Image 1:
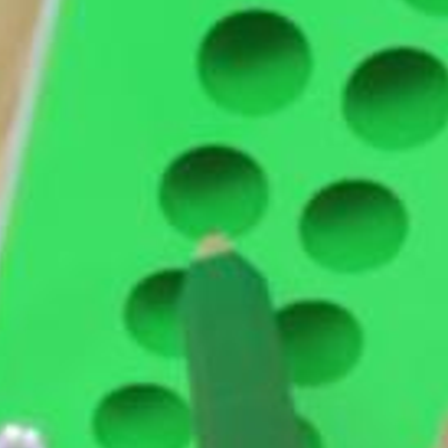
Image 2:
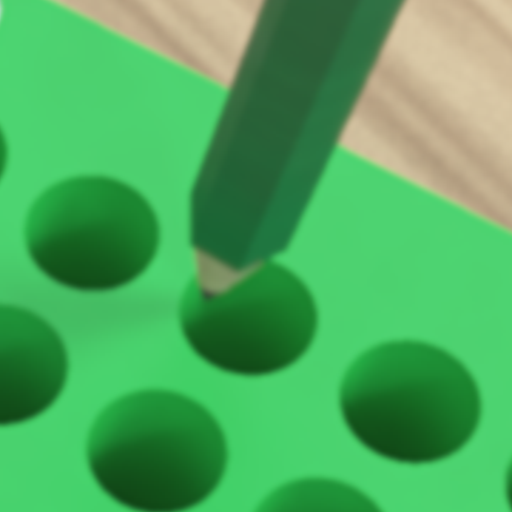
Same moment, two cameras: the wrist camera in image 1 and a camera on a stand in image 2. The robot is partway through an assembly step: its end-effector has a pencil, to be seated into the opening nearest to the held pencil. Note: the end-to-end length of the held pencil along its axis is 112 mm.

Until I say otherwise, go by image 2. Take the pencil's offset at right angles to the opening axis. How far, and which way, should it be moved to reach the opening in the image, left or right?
3.4 mm right
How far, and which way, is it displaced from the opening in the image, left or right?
3.4 mm left
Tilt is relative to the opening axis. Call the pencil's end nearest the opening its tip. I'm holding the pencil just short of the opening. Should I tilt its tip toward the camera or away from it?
Toward the camera.
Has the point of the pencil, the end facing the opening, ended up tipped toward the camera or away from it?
Away from it
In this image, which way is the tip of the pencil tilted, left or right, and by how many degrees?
Left, 4 degrees
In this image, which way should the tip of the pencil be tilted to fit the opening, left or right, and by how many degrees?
Right, 4 degrees
